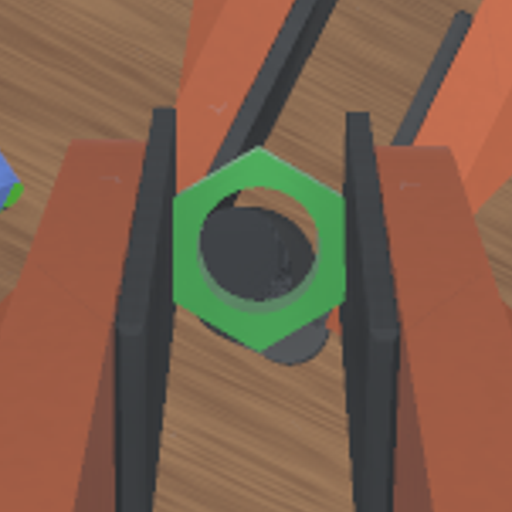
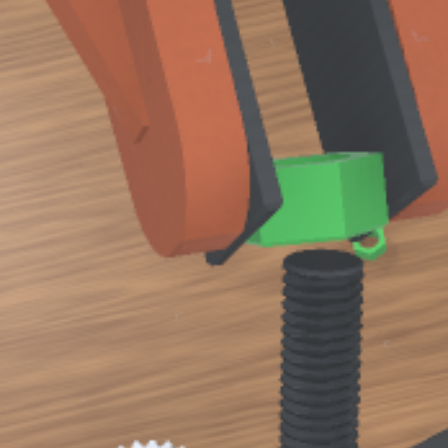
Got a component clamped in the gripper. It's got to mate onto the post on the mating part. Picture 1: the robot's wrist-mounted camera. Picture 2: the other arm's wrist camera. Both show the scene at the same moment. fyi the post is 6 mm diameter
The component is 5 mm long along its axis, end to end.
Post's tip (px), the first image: [235, 255]
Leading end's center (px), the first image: [258, 240]
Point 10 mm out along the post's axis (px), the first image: [223, 240]
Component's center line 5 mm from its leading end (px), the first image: [258, 249]
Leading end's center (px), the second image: [309, 234]
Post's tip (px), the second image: [323, 259]
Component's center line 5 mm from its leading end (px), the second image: [301, 162]
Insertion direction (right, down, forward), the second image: [-0.02, 0.95, 0.31]
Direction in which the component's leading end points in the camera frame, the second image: [0.10, 0.98, 0.17]
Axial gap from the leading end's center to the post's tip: 2 mm
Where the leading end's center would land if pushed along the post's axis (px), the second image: [308, 264]
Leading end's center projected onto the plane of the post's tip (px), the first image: [260, 244]

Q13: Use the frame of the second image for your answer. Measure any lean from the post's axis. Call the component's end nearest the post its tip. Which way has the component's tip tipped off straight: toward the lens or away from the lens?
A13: Toward the lens, by 8°.

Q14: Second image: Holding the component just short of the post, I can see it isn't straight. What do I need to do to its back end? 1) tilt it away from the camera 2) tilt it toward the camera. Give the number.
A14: 2

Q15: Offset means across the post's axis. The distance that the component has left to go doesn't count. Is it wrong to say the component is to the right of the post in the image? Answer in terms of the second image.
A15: Yes

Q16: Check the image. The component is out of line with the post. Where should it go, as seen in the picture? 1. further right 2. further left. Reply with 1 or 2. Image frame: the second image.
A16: 1

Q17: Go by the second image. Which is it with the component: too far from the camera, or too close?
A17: Too close to the camera, 1 mm.

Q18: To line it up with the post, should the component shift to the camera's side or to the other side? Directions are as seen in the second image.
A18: the other side

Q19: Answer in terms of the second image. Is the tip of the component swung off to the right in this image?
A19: Yes.

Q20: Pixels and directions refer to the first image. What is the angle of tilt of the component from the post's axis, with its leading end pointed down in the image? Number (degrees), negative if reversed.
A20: -10

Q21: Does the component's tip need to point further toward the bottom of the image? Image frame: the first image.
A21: Yes
